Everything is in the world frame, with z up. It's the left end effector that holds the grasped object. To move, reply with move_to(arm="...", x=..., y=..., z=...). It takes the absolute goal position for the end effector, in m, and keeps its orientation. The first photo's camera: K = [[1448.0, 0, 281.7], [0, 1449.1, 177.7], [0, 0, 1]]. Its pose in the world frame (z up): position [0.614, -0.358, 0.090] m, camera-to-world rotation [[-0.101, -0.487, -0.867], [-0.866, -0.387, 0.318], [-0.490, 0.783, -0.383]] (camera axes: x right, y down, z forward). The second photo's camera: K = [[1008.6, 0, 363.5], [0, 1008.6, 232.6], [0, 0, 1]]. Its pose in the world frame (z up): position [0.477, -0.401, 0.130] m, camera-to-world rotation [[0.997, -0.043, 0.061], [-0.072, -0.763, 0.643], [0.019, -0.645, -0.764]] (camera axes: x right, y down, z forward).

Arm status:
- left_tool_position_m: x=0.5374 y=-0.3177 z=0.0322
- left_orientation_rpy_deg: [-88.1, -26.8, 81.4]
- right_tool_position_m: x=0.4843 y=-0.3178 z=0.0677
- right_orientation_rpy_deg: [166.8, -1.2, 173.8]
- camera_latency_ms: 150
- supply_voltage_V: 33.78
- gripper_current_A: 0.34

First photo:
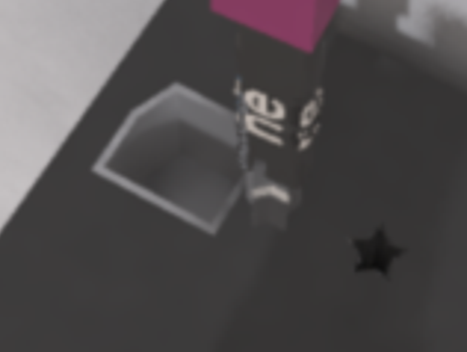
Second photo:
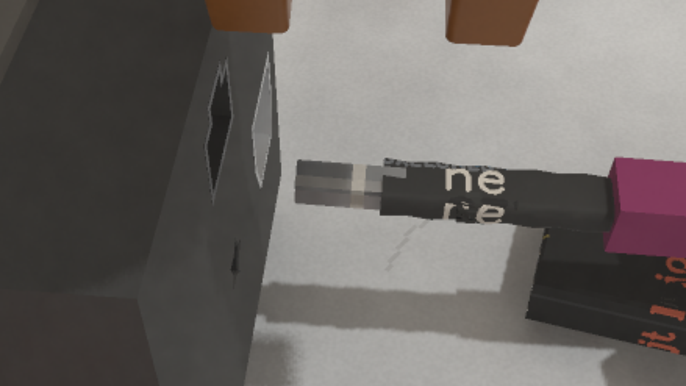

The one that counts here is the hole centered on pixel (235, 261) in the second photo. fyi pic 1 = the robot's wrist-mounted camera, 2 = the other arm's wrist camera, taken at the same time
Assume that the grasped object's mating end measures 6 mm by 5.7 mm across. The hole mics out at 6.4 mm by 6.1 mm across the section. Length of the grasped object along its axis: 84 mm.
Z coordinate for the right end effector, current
0.0677 m
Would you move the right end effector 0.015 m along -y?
move_to(arm="right", x=0.4843, y=-0.3328, z=0.0677)
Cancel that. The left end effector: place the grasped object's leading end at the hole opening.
move_to(arm="left", x=0.5293, y=-0.3280, z=0.0284)
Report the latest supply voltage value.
33.78 V
